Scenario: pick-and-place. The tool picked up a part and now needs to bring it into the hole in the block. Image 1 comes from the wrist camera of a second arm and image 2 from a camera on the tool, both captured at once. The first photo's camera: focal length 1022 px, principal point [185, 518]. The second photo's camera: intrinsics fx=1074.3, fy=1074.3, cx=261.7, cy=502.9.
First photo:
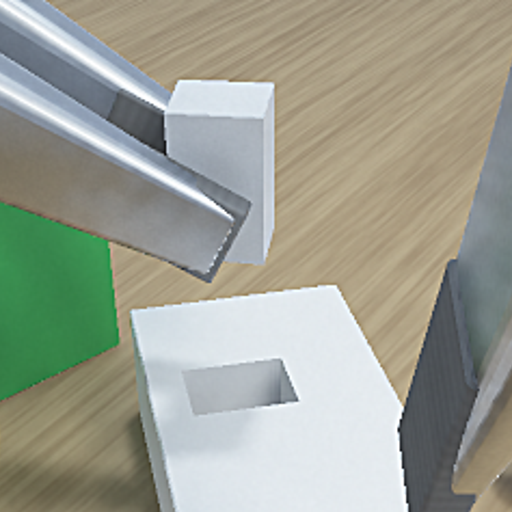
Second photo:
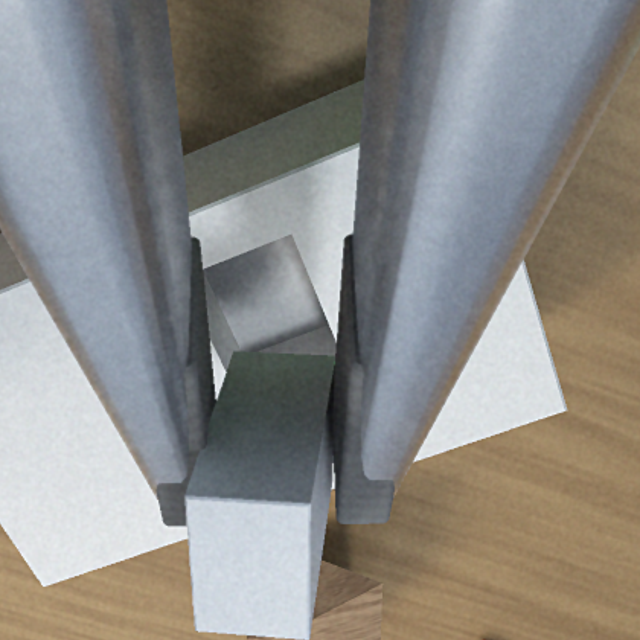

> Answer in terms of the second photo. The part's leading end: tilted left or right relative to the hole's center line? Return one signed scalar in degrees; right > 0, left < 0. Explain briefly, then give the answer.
Leading end at [285, 416]
30 mm back along its center line: [254, 551]
If it were straight, that would be at [289, 549]
The difference has a component of 35.1 px left
At about 8.79 px/mm, that's 35.1 / 8.79 = 4.0 mm
Its rear end leans asin(4.0 / 30) = 8° that way, so its leading end points right
=> 8
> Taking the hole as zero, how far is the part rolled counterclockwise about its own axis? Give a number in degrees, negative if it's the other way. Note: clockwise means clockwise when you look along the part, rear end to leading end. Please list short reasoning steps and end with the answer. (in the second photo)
Across its leading end, its midline runs from [236, 413] to [334, 418]
Matched to the hole, that would run from [240, 429] to [331, 403]
So it's rolled about 21° clockwise
=> -21
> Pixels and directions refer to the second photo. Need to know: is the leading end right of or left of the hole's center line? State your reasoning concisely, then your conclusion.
Leading end at [285, 416], hole at [265, 323]
Gap along the axis ≈ 35.6 mm
Pushed straight in, it lands at [281, 307]
Its miss has a component of 16.3 px right
Scale that way ≈ 6.08 px/mm
Offset = 16.3 / 6.08 = 2.7 mm
=> Right
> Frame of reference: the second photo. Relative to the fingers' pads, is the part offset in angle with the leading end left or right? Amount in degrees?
Right, 8°
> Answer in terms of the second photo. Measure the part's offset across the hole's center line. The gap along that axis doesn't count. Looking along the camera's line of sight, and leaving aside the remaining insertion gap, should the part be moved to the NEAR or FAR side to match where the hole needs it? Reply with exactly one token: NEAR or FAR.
FAR
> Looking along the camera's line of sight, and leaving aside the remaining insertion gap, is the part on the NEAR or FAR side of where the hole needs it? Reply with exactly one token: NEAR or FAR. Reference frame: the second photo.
NEAR
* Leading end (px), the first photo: [225, 244]
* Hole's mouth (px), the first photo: [238, 385]
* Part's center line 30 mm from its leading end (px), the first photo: [220, 115]
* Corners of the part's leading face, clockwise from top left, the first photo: [188, 223], [273, 229], [264, 265], [175, 259]
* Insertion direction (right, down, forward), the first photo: [0.05, 0.75, 0.66]
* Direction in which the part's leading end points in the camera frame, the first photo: [0.06, 0.65, 0.76]
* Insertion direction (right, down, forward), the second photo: [0.00, -0.57, 0.82]
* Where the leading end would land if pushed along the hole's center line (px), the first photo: [229, 378]
